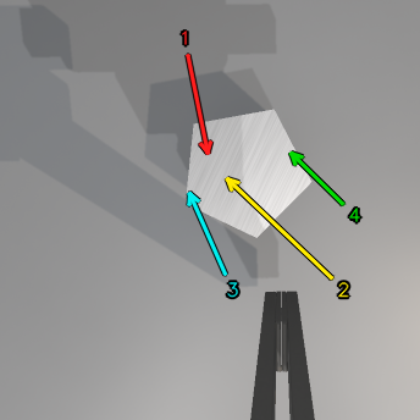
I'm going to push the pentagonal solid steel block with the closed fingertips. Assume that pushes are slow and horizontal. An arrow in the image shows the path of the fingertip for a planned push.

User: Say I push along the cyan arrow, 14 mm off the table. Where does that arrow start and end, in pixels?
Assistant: From (225, 274) to (189, 193)

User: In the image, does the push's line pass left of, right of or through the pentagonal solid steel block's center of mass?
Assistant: Left of it

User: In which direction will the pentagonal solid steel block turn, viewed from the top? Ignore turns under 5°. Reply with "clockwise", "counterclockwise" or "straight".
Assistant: clockwise
